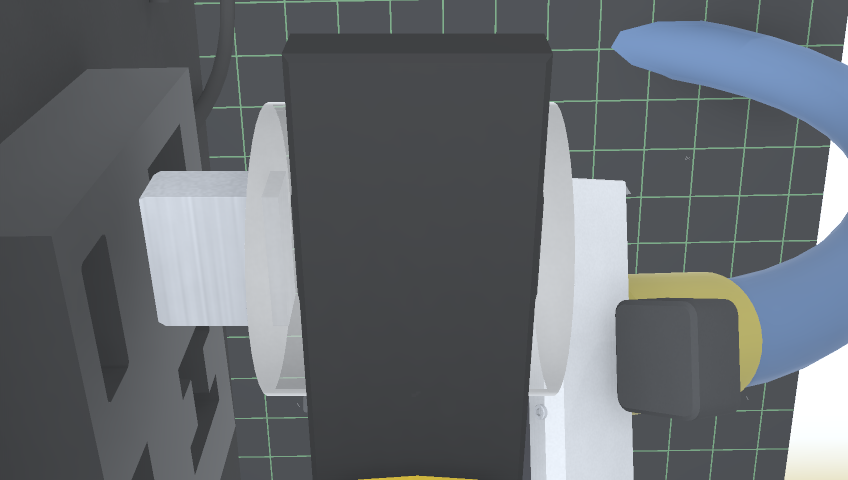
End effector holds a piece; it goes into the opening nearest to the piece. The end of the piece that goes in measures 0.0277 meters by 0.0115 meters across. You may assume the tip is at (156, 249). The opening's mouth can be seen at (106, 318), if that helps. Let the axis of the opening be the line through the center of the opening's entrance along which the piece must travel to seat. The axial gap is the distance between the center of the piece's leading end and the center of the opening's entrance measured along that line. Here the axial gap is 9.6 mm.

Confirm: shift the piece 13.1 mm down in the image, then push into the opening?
Not yet. Turn the piece 2 deg clockwise, as seen from its back end. Then make that move, and push it straight in.

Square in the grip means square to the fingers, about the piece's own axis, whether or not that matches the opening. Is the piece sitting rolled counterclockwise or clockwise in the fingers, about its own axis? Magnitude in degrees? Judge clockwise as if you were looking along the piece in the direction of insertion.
0 deg

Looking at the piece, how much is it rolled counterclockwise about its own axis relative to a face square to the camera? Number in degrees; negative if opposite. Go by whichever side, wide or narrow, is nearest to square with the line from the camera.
29

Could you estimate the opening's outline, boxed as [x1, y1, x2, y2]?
[80, 231, 129, 406]

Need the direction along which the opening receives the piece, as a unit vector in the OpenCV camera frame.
[-1.00, 0.02, 0.01]

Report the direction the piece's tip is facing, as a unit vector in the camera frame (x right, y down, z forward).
[-1.00, 0.00, 0.00]

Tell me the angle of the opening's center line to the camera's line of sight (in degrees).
71

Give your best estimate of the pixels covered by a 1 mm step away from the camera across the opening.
1.8

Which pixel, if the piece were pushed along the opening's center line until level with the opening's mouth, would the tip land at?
(106, 249)

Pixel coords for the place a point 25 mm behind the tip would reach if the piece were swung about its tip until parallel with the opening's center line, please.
(286, 246)

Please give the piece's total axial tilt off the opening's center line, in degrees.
1
